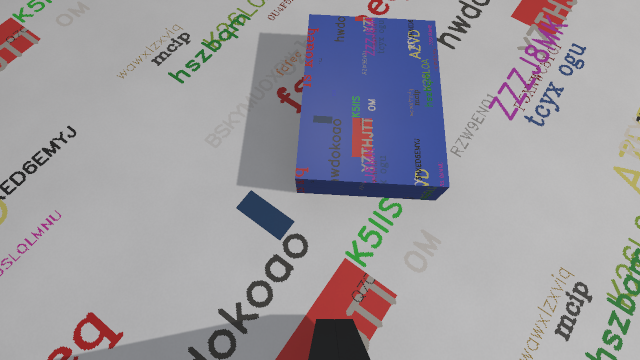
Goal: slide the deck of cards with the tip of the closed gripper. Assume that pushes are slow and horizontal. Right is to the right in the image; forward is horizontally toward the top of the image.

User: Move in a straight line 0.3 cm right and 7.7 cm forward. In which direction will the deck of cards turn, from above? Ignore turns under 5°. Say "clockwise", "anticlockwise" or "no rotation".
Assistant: clockwise

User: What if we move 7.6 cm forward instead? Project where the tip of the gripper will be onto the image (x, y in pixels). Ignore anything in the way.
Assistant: (331, 145)

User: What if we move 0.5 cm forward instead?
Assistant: (333, 321)
